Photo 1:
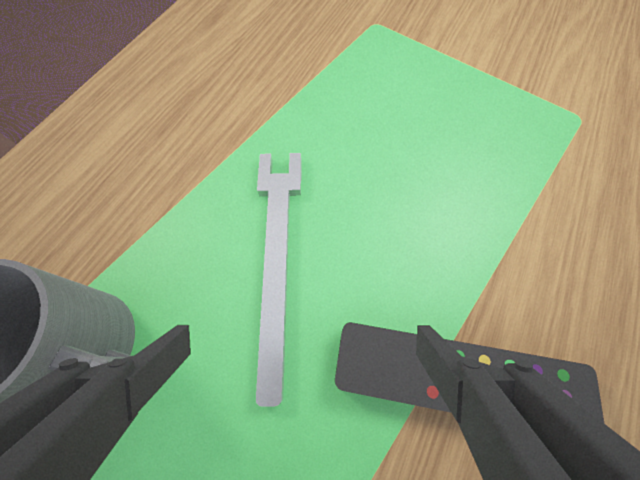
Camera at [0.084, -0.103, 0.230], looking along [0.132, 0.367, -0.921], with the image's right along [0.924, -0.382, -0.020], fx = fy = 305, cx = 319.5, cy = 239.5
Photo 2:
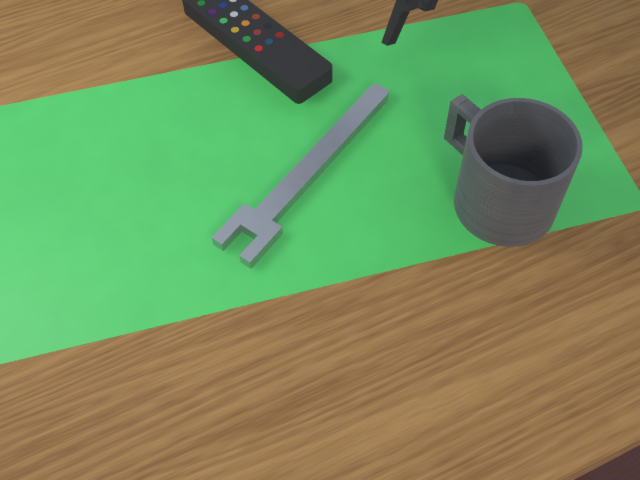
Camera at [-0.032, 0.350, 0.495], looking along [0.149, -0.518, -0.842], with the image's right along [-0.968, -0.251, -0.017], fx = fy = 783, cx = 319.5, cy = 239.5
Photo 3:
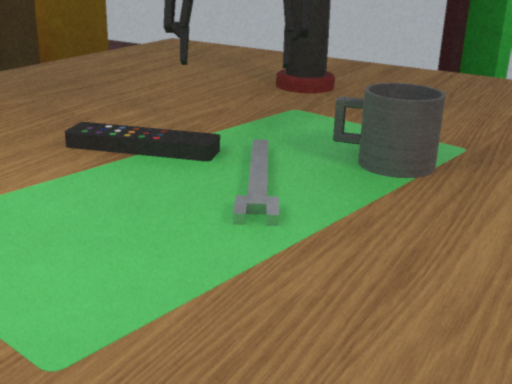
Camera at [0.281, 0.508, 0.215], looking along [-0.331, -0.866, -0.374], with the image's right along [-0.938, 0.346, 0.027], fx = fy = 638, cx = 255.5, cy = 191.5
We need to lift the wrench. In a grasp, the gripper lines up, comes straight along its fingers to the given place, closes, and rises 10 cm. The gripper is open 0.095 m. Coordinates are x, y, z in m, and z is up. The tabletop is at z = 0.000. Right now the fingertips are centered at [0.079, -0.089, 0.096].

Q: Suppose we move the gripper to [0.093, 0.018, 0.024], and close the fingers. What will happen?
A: The fingers miss it, and close on air.

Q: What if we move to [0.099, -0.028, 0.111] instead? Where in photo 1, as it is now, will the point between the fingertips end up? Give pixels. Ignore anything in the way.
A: [291, 190]

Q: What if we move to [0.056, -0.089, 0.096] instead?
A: [248, 363]

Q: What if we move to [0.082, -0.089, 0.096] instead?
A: [309, 336]

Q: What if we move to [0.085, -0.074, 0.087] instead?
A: [303, 305]
